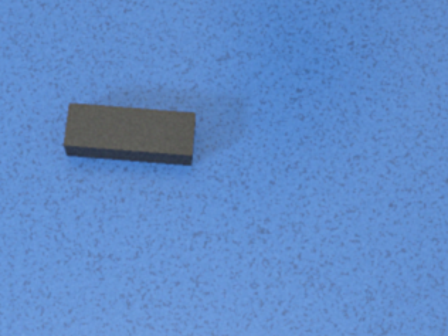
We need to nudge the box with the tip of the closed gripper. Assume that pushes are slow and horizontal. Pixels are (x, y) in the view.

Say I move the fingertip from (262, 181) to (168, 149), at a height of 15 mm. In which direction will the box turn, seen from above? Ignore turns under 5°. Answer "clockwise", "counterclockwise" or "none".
none
